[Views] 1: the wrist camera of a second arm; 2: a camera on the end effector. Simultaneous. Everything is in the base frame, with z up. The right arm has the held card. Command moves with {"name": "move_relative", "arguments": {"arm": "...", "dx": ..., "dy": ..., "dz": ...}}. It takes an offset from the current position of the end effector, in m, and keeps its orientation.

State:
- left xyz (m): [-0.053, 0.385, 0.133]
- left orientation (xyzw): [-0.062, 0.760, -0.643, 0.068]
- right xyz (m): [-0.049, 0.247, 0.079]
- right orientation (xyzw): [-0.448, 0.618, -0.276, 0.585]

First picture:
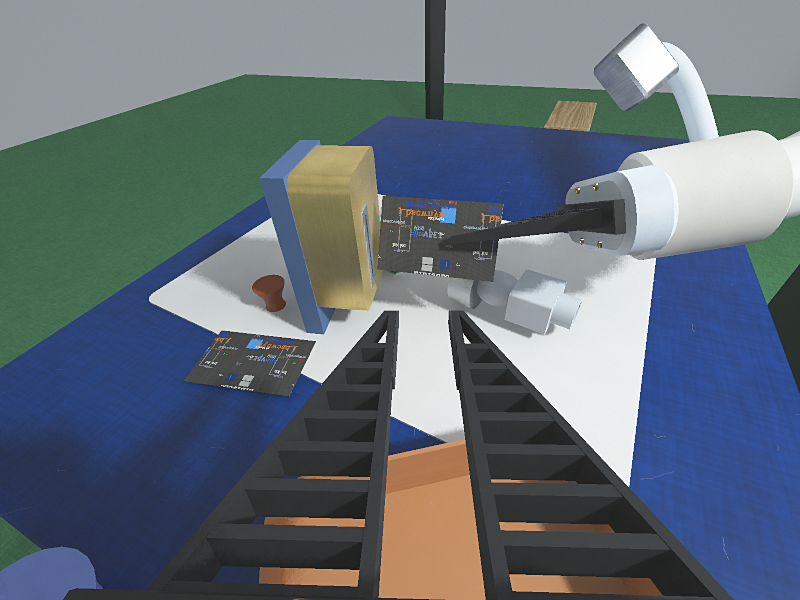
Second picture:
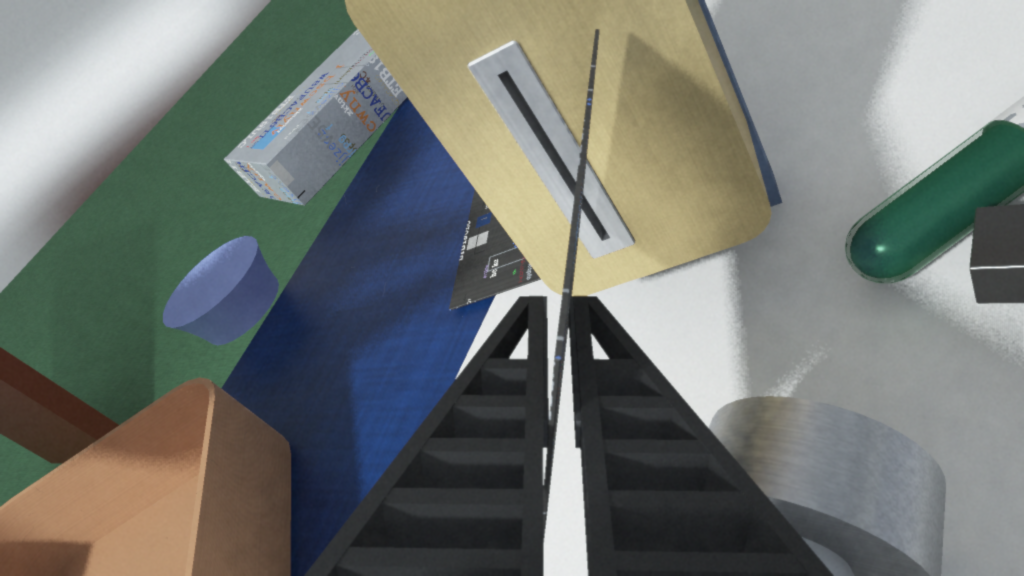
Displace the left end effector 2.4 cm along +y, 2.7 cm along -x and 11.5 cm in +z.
{"name": "move_relative", "arguments": {"arm": "left", "dx": -0.027, "dy": 0.024, "dz": 0.115}}
